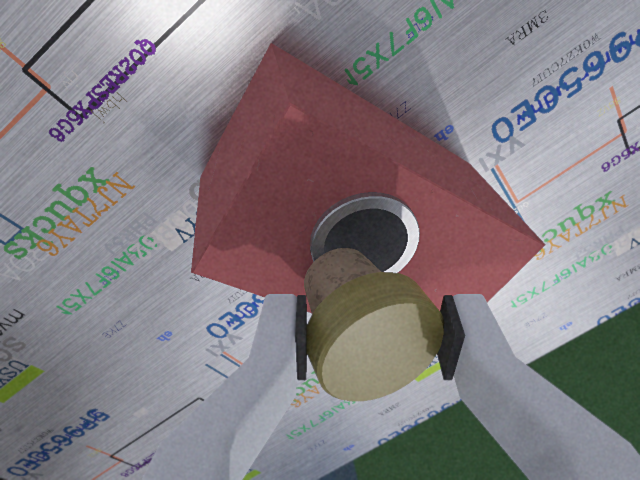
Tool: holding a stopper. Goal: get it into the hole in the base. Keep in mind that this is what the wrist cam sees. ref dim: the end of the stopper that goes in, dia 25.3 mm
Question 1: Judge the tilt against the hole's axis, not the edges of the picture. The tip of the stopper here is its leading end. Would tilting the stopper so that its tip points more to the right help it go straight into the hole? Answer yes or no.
yes
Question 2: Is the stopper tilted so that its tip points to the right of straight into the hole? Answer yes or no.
no
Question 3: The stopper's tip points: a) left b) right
a
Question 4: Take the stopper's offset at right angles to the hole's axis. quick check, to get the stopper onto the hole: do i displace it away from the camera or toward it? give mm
toward the camera, 6.4 mm
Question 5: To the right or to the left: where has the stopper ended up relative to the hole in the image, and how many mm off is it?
To the left, 11.6 mm
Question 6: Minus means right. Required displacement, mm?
-11.6 mm
